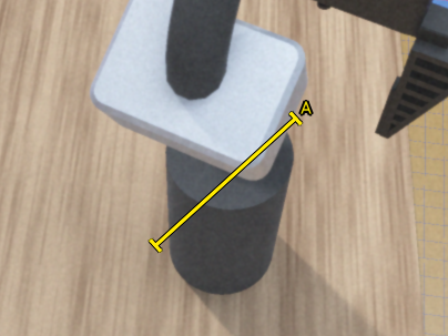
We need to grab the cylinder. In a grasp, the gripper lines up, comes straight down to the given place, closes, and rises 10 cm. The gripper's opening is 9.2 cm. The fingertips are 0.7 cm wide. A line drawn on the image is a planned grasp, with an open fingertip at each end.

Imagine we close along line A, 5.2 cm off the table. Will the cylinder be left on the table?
No
